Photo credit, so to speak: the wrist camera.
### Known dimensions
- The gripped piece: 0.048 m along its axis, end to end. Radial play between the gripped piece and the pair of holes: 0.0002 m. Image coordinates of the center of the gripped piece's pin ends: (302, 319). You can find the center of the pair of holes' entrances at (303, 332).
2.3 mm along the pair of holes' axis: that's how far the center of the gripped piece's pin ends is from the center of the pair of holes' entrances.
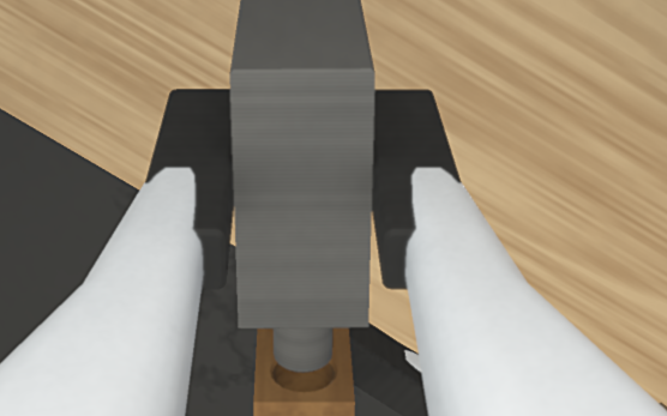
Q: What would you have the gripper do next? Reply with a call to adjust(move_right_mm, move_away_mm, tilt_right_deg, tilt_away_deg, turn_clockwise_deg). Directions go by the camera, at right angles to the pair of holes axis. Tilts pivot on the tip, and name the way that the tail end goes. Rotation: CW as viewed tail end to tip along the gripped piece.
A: adjust(0.1, -0.2, 1, 0, 0)
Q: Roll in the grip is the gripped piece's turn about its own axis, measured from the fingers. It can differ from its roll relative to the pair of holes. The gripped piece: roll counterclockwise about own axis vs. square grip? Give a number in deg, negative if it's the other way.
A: 0
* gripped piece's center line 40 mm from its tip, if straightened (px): (303, 71)
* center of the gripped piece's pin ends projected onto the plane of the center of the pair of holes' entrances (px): (302, 332)
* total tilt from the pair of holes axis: 1°
